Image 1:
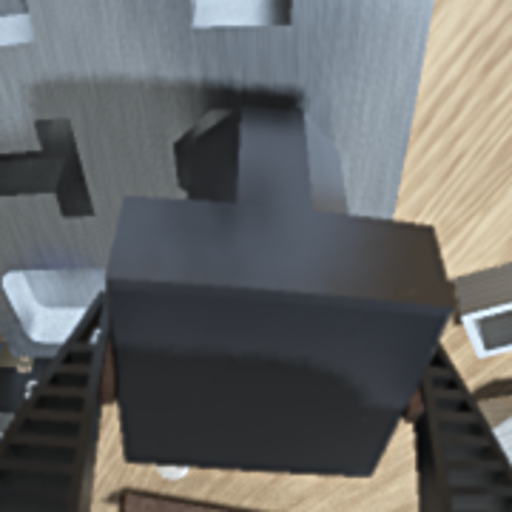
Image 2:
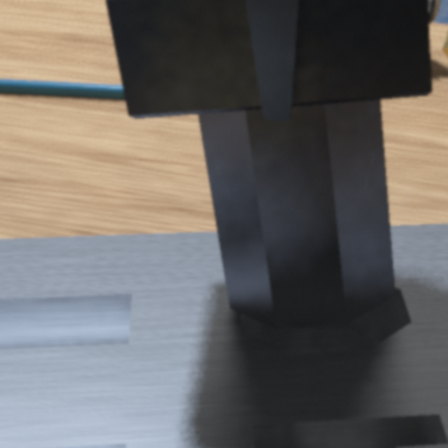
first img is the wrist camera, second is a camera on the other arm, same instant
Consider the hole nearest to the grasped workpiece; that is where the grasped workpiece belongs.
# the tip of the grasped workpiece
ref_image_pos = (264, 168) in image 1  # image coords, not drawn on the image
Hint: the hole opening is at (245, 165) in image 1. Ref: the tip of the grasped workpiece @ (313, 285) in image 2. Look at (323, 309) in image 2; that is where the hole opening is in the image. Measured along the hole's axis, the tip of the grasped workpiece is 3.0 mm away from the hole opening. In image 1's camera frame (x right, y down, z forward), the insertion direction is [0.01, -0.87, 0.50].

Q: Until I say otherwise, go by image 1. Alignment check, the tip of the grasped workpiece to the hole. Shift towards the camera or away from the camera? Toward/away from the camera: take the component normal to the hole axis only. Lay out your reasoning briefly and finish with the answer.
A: Image 1: tip at (264, 168), hole at (245, 165)
Image 2: tip at (313, 285), hole at (323, 309)
Let g be the gap along the axis, d the offset away from image 1's camera, and s the offset to the right in image 1
s ≈ 4.5 mm
In image 1 it looks 0.5 mm out along the axis: 0.65 g + 0.76 d - 0.02 s = 0.5
In image 2 it looks 4.8 mm out along the axis: 0.88 g + 0.04 d + 0.48 s = 4.8
Solving: g = 3.1 mm, d = -1.9 mm
=> Away
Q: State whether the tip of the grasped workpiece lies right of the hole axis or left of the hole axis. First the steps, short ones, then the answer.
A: Tip at (264, 168), hole at (245, 165)
Gap along the axis ≈ 3.0 mm
Pushed straight in, it lands at (264, 160)
Its miss has a component of 18.9 px right
Scale that way ≈ 4.17 px/mm
Offset = 18.9 / 4.17 = 4.5 mm
=> Right
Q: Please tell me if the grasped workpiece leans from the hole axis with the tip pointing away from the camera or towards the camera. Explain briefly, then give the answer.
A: Tip at (264, 168)
50 mm back along its center line: (264, 323)
If it were straight, that would be at (262, 340)
The difference has a component of 15.8 px towards the camera
At about 3.11 px/mm, that's 15.8 / 3.11 = 5.1 mm
Its tail end leans asin(5.1 / 50) = 6° that way, so its tip points away from the camera
=> Away
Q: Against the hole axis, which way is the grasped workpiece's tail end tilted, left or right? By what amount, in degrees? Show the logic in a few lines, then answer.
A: Tip at (264, 168)
50 mm back along its center line: (264, 323)
If it were straight, that would be at (262, 340)
The difference has a component of 0.8 px right
At about 5.36 px/mm, that's 0.8 / 5.36 = 0.1 mm
Its tail end leans asin(0.1 / 50) = 0° that way
=> 0°
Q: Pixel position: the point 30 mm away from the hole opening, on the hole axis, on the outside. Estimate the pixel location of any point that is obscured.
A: (242, 256)
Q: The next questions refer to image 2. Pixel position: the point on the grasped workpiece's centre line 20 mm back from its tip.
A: (302, 195)
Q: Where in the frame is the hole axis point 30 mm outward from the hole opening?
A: (323, 169)
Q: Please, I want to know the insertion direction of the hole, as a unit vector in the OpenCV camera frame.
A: [-0.03, 0.83, 0.55]
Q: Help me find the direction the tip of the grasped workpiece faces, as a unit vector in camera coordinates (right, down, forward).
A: [0.07, 0.83, 0.56]
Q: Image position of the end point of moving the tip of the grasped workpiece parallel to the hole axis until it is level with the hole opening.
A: (313, 298)
